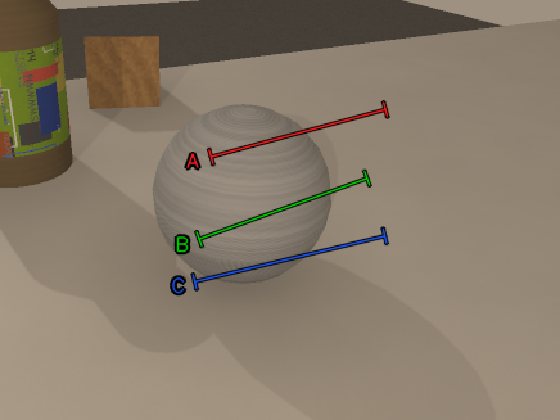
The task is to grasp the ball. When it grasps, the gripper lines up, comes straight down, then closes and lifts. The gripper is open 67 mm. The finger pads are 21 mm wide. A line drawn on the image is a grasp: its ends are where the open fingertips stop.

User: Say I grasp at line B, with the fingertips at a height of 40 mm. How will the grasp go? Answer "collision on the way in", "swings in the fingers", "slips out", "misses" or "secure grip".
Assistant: slips out
